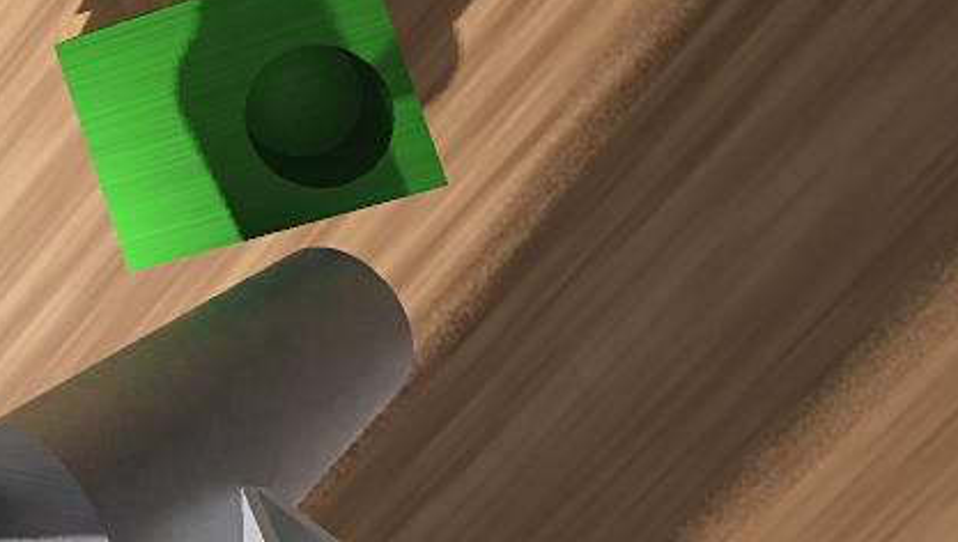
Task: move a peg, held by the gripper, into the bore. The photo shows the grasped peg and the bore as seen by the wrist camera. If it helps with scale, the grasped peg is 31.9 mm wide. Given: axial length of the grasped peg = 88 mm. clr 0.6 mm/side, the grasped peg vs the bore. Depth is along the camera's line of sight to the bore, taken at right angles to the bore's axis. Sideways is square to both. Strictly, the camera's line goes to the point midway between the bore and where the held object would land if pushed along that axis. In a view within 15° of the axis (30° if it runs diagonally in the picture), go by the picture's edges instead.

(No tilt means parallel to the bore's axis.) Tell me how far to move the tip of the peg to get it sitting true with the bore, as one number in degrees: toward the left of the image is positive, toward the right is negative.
29°
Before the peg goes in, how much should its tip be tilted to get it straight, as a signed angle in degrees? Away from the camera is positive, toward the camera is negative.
-19°
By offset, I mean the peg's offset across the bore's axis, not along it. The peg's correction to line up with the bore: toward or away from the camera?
Toward
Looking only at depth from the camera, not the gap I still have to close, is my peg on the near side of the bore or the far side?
It's on the far side.
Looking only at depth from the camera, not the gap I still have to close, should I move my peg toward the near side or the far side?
Toward the near side.
